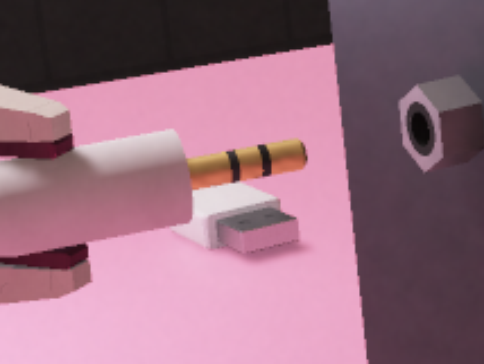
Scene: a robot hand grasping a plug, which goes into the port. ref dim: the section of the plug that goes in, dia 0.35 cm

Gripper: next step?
Tilt the plug's rear end 3° down in the image and 10° toward the camera, pivoting on its tip. Move the plug 1.8 mm toward the camera. Then slide it straight in.
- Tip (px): x=303, y=153
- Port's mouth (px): x=420, y=129
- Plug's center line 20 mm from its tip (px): x=126, y=186
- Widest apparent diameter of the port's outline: 36 px
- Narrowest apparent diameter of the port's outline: 17 px
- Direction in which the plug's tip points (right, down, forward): [0.96, -0.20, 0.17]
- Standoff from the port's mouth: 13.6 mm
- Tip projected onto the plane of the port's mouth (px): x=412, y=127
